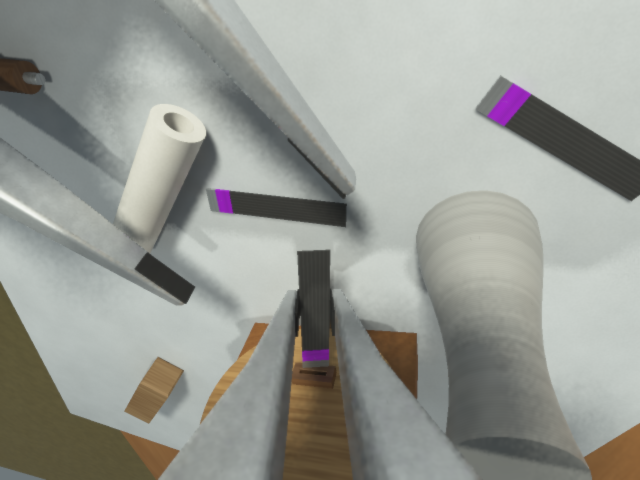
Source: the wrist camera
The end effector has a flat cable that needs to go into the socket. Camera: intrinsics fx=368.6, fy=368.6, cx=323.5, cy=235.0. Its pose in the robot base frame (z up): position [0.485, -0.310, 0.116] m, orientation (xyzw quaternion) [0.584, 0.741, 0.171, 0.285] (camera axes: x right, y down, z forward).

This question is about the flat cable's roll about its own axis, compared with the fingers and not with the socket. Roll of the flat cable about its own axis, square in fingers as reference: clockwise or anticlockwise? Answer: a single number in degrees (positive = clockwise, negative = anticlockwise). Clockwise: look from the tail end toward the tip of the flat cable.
-2
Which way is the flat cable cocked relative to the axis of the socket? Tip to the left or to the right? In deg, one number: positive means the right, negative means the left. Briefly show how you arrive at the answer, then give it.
Tip at x=315, y=365
50 mm back along its center line: x=314, y=268
If it were straight, that would be at x=287, y=271
The difference has a component of 26.2 px to the right
At about 3.1 px/mm, that's 26.2 / 3.1 = 8.5 mm
Its tail end leans asin(8.5 / 50) = 10° that way, so its tip points to the left
So: -10
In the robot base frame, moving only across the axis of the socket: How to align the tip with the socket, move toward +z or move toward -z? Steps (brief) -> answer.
Move to the right ≈ -1.8 mm, along [-0.29, 0.83, -0.48]
Move away from the viewer ≈ -1.6 mm, along [0.16, -0.45, -0.88]
z: -1.8 × -0.48 + -1.6 × -0.88 = 2.3 mm
So: +z
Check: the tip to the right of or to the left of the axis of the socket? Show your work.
Tip at x=315, y=365, socket at x=312, y=372
Gap along the axis ≈ 1.0 mm
Pushed straight in, it lands at x=316, y=367
Its miss has a component of 4.6 px to the right
Scale that way ≈ 2.53 px/mm
Offset = 4.6 / 2.53 = 1.8 mm
So: right
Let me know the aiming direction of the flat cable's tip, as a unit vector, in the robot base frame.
[0.98, 0.17, 0.05]
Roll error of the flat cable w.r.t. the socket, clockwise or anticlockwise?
anticlockwise
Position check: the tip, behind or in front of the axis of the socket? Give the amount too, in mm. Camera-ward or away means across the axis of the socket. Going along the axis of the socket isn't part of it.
behind, 1.6 mm
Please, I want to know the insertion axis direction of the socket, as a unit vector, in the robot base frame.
[0.94, 0.33, 0.00]
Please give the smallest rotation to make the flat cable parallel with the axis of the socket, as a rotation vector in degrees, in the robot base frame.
[-1, 3, 9]
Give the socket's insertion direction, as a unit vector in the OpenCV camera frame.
[0.17, 0.81, 0.56]
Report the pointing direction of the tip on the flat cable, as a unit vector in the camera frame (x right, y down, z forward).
[0.00, 0.83, 0.56]
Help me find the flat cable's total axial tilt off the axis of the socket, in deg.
10°
